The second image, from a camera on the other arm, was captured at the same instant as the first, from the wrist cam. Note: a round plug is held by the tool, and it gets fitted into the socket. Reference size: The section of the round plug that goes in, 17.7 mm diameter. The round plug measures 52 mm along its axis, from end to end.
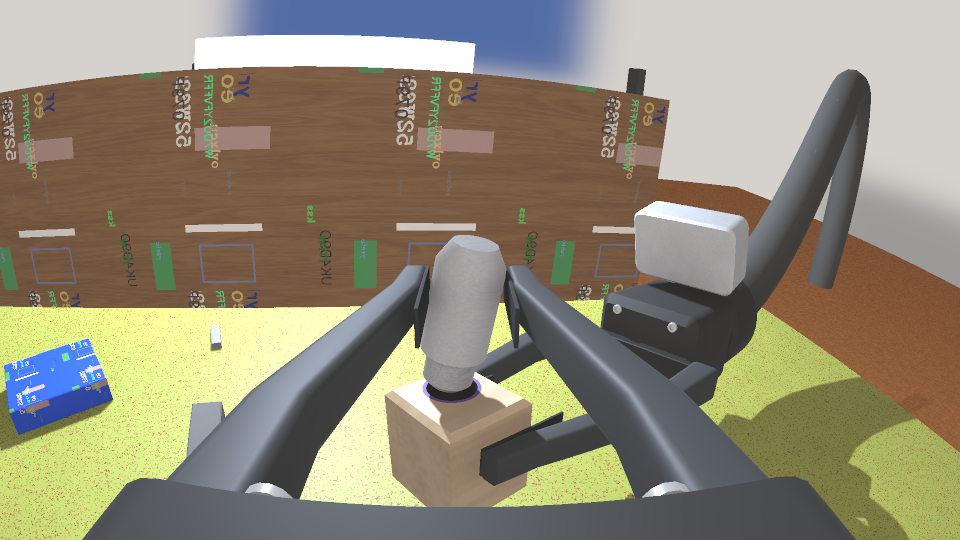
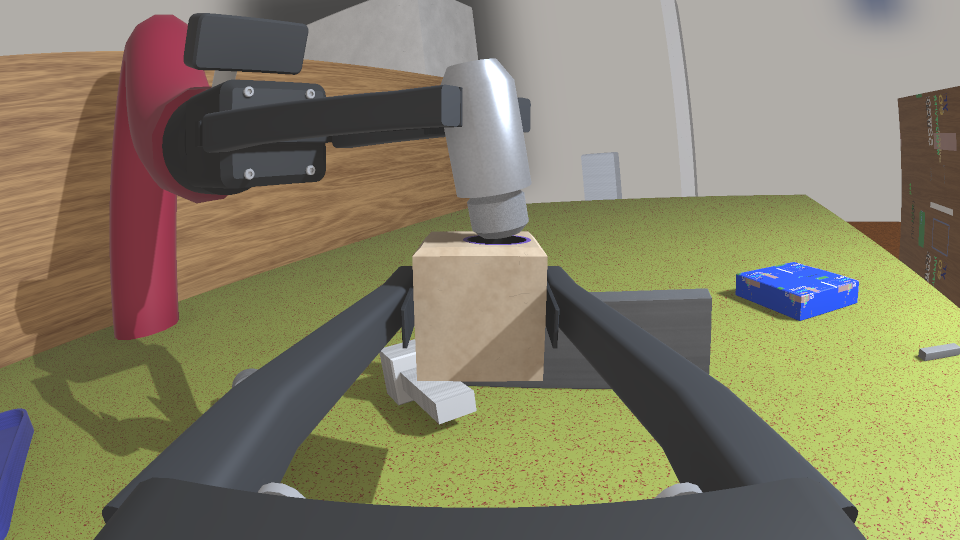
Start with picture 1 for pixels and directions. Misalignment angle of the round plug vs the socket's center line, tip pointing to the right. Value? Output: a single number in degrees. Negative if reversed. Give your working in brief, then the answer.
Tip at (446, 382)
50 mm back along its center line: (474, 250)
If it were straight, that would be at (444, 244)
The difference has a component of 29.4 px to the right
At about 3.16 px/mm, that's 29.4 / 3.16 = 9.3 mm
Its back end leans asin(9.3 / 50) = 11° that way, so its tip points to the left
So: -11
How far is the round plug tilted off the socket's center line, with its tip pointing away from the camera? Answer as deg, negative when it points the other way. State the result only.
5
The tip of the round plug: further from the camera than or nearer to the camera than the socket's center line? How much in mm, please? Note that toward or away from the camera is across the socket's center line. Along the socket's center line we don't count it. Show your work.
Picture 1: tip at (446, 382), socket at (451, 387)
Picture 2: tip at (501, 233), socket at (496, 239)
Let g be the gap along the axis, d the offset away from picture 1's camera, and s the offset to the right in picture 1
s ≈ -1.9 mm
In picture 1 it looks 1.8 mm out along the axis: 0.86 g + 0.5 d = 1.8
In picture 2 it looks 1.5 mm across the axis (right is positive): 0.81 d - 0.58 s = 1.5
Solving: g = 1.8 mm, d = 0.5 mm
So: Further, 0.5 mm
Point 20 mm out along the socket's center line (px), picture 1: (451, 336)
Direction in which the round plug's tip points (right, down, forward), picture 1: [-0.20, 0.92, 0.34]
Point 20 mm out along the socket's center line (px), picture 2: (497, 174)
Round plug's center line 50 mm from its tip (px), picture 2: (473, 71)
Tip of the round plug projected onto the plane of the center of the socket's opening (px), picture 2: (501, 238)
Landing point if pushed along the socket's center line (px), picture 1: (446, 386)
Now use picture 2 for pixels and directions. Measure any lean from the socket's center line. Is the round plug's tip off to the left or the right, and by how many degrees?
The right, 10°
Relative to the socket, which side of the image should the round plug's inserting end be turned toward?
Left
